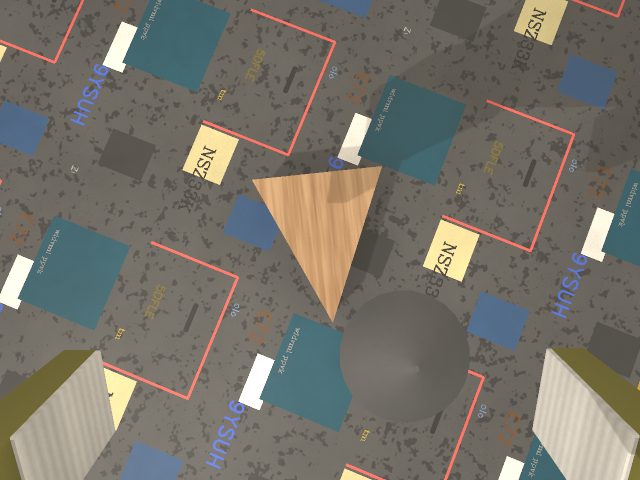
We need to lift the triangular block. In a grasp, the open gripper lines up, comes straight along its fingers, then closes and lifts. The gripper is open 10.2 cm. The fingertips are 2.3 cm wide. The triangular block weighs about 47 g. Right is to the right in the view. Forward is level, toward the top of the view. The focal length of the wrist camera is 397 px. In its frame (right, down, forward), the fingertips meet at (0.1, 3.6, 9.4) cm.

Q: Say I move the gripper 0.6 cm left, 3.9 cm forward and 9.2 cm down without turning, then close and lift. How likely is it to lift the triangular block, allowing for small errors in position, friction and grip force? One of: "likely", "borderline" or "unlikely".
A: unlikely
